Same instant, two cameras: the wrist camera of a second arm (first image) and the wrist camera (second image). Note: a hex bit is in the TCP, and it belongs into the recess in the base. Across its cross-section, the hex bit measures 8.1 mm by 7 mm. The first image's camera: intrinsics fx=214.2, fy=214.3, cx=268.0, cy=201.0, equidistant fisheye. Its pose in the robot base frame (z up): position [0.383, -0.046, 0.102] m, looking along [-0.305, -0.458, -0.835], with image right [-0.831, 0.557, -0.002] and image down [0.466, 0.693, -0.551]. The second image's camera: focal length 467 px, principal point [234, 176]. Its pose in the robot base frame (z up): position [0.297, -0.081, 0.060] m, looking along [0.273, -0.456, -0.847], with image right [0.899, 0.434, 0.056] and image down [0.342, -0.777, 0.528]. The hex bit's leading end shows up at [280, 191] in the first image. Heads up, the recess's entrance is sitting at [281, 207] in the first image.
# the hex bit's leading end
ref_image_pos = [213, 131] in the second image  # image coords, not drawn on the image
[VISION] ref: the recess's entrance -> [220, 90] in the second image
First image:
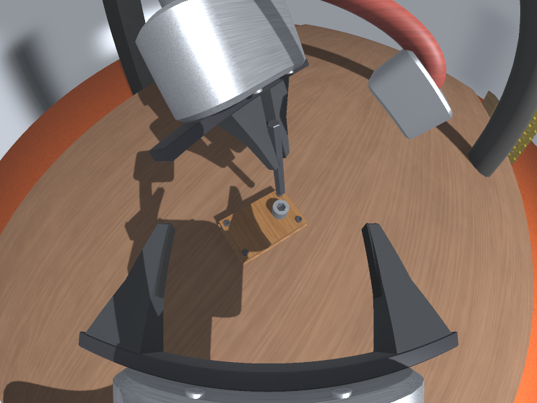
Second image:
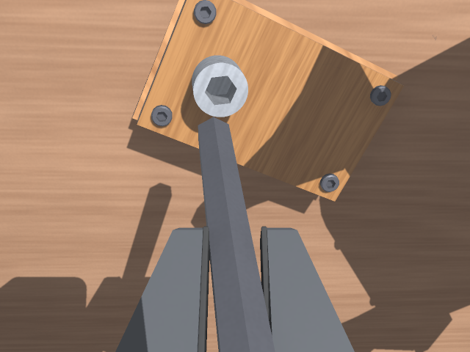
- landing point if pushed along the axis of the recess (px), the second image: [208, 109]
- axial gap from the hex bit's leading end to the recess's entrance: 0.0176 m
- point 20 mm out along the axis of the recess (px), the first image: [284, 196]
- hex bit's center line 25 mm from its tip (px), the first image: [278, 171]
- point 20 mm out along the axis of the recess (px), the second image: [228, 112]
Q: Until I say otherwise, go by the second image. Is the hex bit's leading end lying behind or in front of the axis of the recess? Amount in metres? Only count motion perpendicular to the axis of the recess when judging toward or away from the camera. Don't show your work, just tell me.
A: 0.0040 m behind
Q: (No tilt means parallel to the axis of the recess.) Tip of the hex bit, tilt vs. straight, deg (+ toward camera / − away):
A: 12°
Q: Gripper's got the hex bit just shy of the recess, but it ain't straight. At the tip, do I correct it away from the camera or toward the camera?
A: Away
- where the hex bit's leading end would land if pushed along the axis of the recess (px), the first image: [278, 201]
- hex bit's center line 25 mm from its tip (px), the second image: [223, 200]
